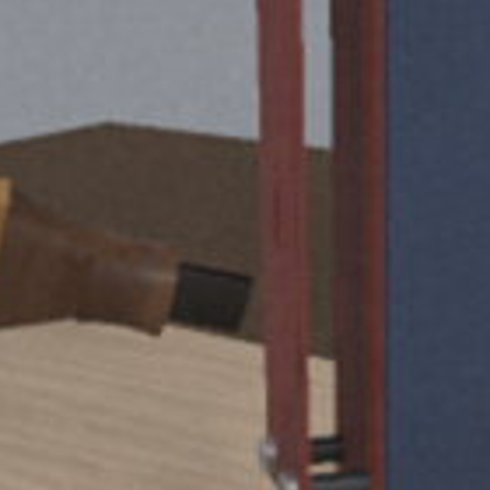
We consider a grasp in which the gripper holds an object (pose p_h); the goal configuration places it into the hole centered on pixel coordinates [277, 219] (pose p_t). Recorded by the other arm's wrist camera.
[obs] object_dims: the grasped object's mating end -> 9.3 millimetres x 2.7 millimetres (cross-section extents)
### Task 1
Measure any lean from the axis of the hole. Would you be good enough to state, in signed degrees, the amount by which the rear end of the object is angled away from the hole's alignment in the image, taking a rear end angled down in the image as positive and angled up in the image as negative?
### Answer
-15°
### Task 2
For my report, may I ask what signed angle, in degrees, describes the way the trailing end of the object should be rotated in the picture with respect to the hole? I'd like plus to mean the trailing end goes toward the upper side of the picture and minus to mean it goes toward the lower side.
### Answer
-15°
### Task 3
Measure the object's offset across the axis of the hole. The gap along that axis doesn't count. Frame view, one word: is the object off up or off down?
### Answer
down
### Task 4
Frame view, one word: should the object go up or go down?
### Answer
up
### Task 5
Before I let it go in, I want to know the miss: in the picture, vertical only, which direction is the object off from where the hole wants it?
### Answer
Down
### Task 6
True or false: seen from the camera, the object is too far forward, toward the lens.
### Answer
True
